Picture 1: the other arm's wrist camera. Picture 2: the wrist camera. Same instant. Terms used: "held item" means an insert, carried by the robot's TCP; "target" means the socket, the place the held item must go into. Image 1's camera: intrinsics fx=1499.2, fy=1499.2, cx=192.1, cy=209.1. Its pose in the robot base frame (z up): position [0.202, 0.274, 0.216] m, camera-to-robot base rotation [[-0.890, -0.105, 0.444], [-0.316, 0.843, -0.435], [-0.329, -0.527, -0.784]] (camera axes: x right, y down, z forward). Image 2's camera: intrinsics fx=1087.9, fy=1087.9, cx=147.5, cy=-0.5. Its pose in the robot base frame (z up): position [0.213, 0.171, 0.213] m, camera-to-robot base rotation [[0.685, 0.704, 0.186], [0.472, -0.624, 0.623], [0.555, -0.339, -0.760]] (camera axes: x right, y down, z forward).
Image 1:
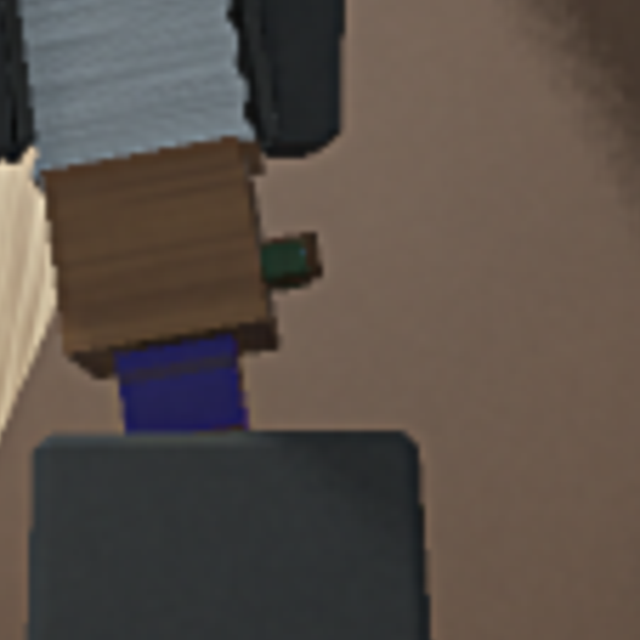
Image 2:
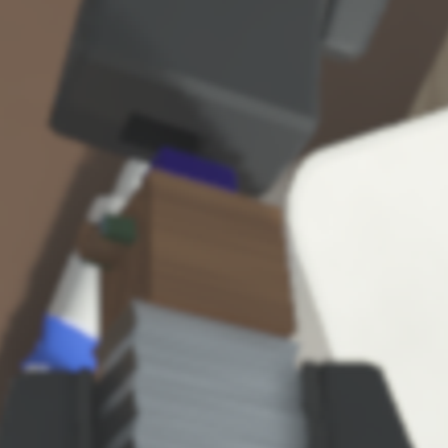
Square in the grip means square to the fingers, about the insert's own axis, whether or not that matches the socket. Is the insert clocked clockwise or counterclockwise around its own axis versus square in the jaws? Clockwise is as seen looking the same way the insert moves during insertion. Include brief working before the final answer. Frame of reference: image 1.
Across its tip, its midline runs from [135, 446] to [245, 428]
Square in the fingers, that would run from [137, 442] to [241, 432]
So it's rolled about 28° clockwise
Final answer: clockwise
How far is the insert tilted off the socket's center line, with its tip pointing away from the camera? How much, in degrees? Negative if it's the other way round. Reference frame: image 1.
5
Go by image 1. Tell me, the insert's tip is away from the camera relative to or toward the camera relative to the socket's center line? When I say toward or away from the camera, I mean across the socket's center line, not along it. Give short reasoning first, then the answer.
Image 1: tip at [190, 437], socket at [238, 457]
Image 2: tip at [186, 171], socket at [163, 139]
Let g be the gap along the axis, d the offset away from image 1's camera, and s the offset to the right in image 1
s ≈ -3.7 mm
In image 1 it looks 1.6 mm out along the axis: 0.98 g - 0.2 d = 1.6
In image 2 it looks 3.1 mm out along the axis: 0.8 g + 0.59 d - 0.14 s = 3.1
Solving: g = 2.0 mm, d = 1.7 mm
Final answer: away
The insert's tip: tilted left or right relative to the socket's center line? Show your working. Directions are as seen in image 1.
Tip at [190, 437]
30 mm back along its center line: [138, 83]
If it were straight, that would be at [187, 91]
The difference has a component of 47.9 px left
At about 11.78 px/mm, that's 47.9 / 11.78 = 4.1 mm
Its tail end leans asin(4.1 / 30) = 8° that way, so its tip points right
Final answer: right
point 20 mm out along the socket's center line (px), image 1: [233, 214]
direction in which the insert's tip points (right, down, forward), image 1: [0.15, 0.95, -0.28]
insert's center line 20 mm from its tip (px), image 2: [194, 330]
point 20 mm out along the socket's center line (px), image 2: [136, 296]
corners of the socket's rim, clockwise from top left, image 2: [131, 111], [211, 137], [193, 165], [116, 140]
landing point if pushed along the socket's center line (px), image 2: [189, 157]
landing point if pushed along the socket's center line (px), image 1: [190, 462]
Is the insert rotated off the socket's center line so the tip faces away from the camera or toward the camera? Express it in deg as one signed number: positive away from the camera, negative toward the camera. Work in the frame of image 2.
3
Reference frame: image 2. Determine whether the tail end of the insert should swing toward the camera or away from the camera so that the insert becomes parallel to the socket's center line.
away
